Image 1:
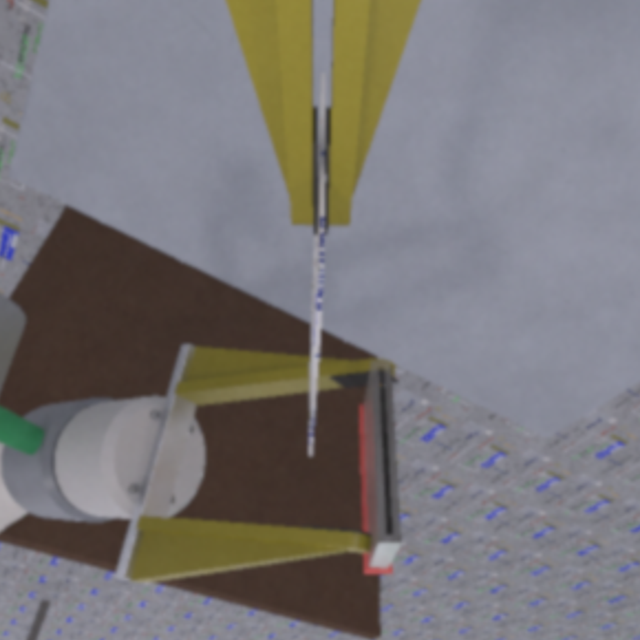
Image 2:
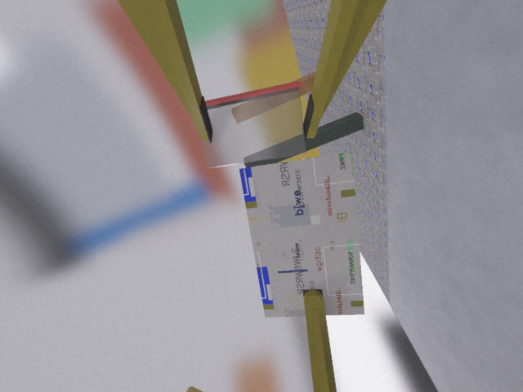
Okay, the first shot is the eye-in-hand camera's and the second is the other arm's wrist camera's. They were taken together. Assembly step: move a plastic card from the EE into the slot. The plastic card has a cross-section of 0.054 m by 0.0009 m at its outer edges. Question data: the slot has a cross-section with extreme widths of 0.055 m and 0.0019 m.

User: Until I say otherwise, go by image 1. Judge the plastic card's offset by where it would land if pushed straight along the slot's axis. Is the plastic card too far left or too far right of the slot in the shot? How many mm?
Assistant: Left, 25.2 mm
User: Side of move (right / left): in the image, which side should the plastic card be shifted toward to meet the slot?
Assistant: Right
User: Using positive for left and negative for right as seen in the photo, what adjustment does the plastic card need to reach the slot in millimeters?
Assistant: -25.2 mm
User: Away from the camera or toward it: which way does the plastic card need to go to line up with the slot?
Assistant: toward
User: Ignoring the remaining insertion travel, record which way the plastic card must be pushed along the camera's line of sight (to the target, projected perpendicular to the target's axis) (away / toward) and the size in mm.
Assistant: Toward, 19.3 mm
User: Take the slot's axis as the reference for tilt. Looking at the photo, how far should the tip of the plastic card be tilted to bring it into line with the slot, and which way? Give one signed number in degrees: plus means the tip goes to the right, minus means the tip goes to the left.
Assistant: 2°
